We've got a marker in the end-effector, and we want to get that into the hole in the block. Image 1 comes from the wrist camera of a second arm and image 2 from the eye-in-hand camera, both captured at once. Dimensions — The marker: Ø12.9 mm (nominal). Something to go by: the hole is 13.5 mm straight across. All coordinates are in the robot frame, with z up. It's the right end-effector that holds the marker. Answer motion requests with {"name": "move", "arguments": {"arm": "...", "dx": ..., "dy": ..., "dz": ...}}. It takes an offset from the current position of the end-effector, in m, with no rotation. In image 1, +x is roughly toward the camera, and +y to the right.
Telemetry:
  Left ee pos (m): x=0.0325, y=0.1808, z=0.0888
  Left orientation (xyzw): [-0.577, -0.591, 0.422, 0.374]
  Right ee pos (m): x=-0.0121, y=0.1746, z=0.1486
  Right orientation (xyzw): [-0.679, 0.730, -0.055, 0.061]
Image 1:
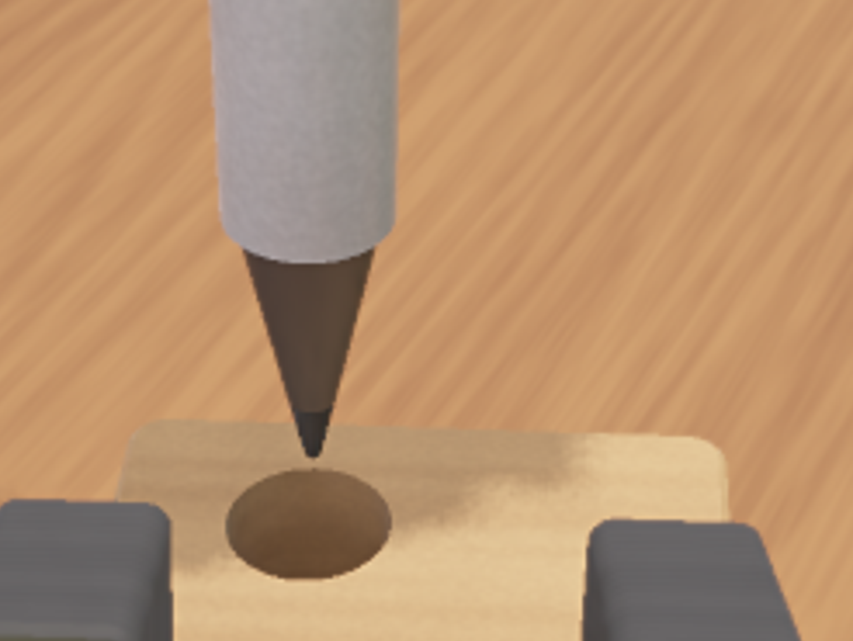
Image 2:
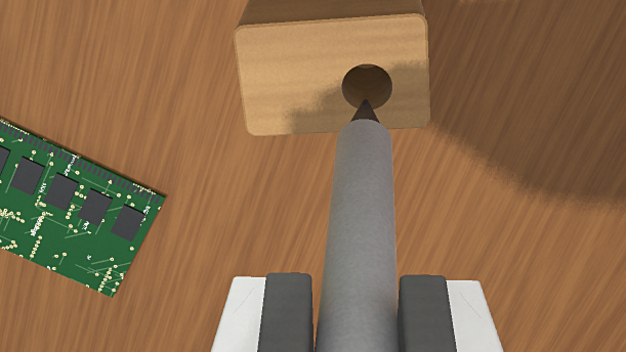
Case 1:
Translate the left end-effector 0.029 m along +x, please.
{"name": "move", "arguments": {"arm": "left", "dx": 0.0290, "dy": 0.0000, "dz": 0.0000}}

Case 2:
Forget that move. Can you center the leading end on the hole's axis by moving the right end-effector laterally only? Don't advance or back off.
{"name": "move", "arguments": {"arm": "right", "dx": 0.0011, "dy": -0.0005, "dz": 0.0000}}
